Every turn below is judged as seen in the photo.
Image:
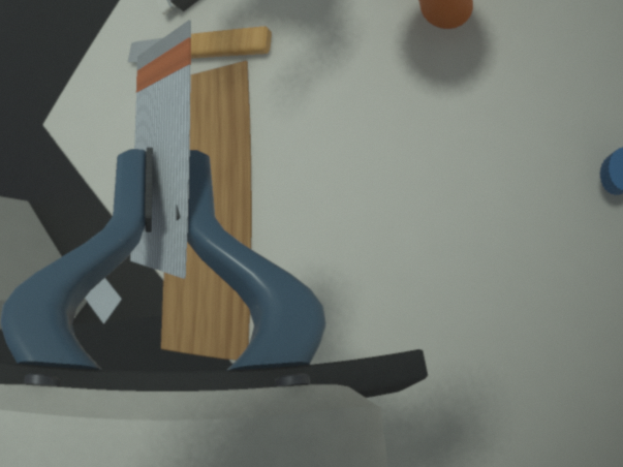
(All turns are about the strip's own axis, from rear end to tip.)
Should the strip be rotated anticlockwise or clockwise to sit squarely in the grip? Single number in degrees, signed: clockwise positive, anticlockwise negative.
-24
